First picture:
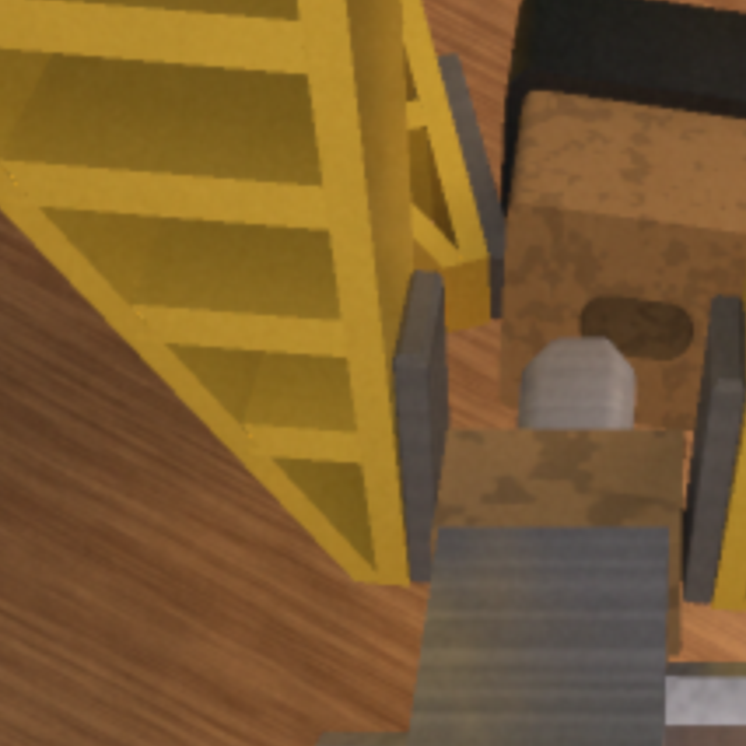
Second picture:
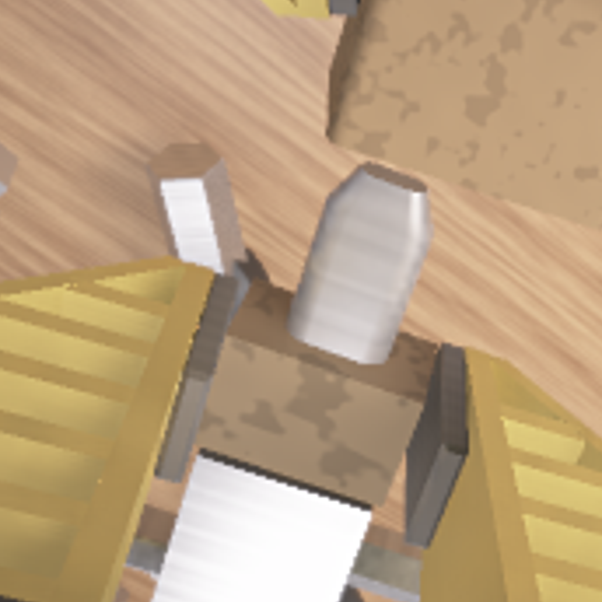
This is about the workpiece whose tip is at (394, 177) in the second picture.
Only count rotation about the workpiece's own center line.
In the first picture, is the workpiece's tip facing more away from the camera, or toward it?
away

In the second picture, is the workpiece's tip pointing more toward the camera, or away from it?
toward

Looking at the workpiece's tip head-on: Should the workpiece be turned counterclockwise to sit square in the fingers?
yes
